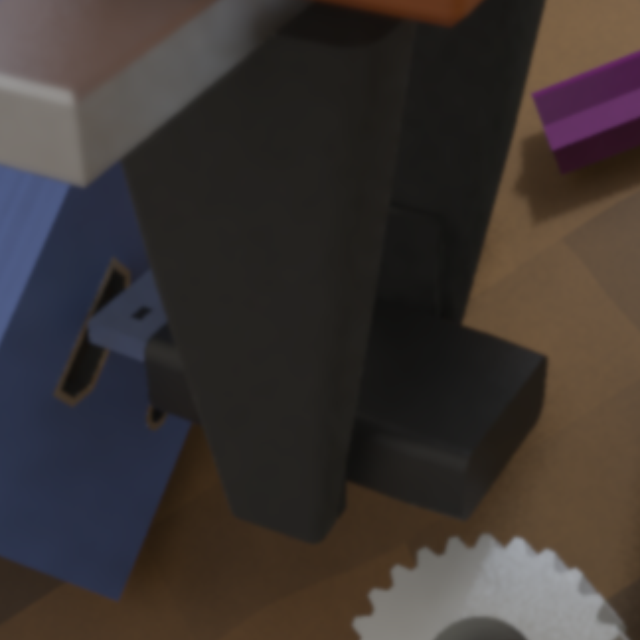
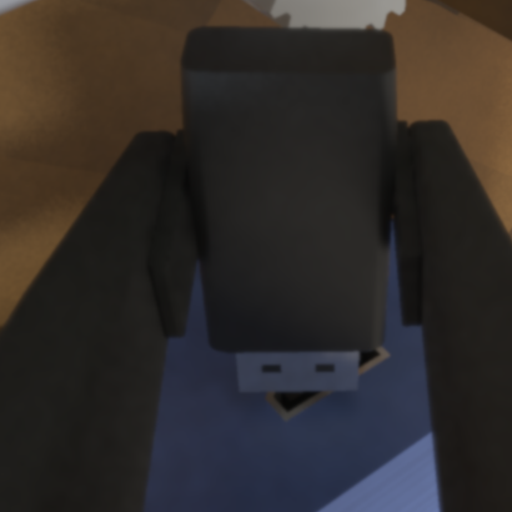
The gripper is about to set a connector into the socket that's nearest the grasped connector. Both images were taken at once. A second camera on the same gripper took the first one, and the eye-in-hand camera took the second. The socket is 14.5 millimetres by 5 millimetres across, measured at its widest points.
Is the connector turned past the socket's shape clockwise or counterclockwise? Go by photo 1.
clockwise

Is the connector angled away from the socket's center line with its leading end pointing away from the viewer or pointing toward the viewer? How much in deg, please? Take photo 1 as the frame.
0 degrees

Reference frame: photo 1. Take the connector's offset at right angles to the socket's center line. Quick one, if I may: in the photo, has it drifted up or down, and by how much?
Up, 4.2 mm

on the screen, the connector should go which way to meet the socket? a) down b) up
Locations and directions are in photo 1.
a

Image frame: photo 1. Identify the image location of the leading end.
(128, 304)

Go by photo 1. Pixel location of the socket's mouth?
(97, 335)

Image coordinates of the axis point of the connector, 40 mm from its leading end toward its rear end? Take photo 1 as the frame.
(463, 421)

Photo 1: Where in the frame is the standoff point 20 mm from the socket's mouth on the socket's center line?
(256, 384)

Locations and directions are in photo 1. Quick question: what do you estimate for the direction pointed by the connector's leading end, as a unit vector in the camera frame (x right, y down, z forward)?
[-0.87, -0.30, 0.39]

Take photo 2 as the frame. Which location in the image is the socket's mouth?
(323, 370)

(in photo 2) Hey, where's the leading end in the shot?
(299, 378)

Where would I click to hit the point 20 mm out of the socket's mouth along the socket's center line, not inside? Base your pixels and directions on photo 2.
(317, 254)

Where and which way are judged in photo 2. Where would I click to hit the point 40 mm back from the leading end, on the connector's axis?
(291, 93)

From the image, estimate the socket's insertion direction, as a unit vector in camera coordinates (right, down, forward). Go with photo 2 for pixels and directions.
[-0.02, 0.76, 0.65]

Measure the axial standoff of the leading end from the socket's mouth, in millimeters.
2.5 mm

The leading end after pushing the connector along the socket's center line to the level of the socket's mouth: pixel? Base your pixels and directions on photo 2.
(300, 391)

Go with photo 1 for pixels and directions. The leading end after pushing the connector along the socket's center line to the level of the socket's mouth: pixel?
(109, 298)
